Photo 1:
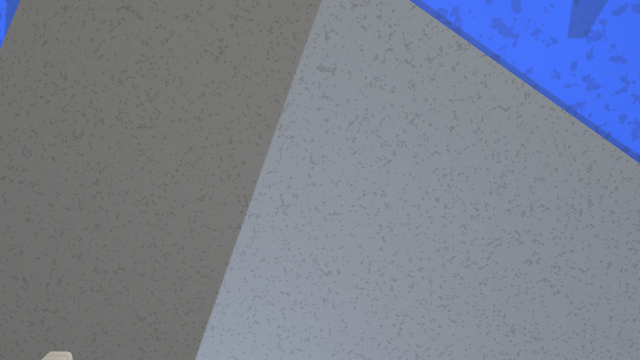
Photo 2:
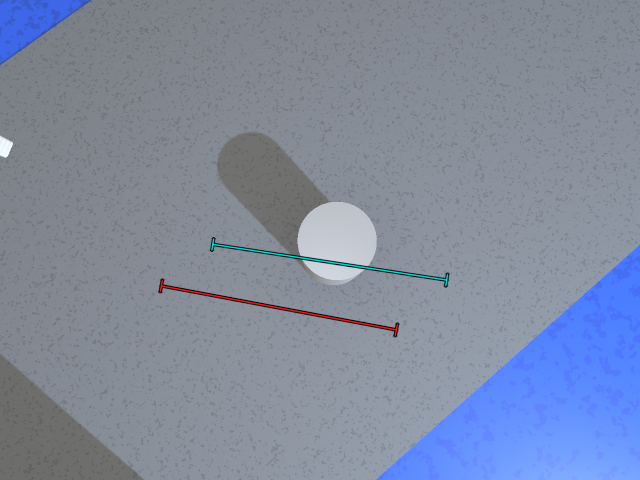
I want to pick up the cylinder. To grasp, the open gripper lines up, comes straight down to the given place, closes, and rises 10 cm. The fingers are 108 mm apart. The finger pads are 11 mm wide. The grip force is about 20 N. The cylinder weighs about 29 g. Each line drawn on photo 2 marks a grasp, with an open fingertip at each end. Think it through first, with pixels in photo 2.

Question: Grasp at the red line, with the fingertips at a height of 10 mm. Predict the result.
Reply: Open fingertips: (161, 285) and (396, 329)
Way in: clear.
Between the pads: nothing. They close 9 mm to the side of it.
Answer: The fingers miss it, and close on air.
